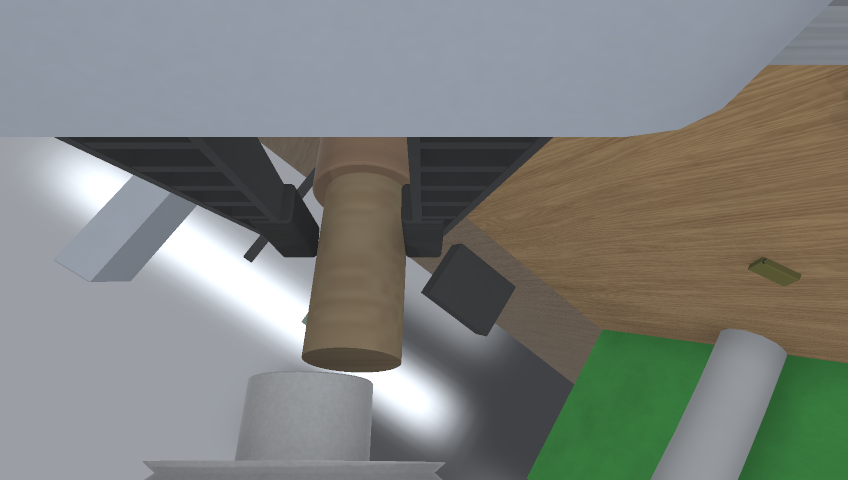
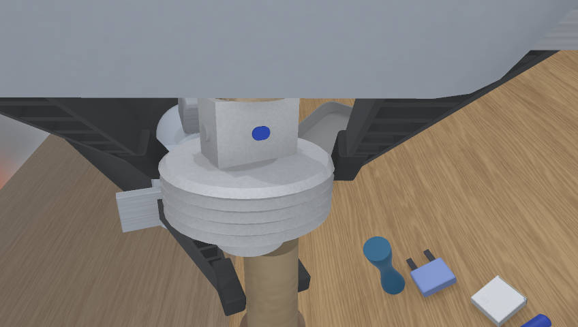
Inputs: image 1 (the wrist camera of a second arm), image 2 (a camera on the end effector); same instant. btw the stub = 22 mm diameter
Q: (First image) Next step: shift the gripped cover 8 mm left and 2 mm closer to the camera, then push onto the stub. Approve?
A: No. That move goes the wrong way. Swing the gripped cover's rear end 2 degrees closer to the camera, pivoting on its leading end. Move the gripped cover 8 mm right and 2 mm closer to the camera. Then guide it straight on.
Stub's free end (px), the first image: (352, 361)
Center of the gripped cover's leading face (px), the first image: (312, 382)
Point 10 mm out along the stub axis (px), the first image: (347, 408)
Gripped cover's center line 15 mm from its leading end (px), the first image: (304, 457)
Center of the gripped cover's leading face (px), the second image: (250, 234)
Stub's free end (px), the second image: (270, 239)
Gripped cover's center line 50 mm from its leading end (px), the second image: (249, 101)
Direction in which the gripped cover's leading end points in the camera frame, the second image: [-0.04, 0.93, 0.37]
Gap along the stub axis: 5 mm
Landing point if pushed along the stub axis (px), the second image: (250, 245)
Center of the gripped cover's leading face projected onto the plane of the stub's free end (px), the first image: (315, 360)
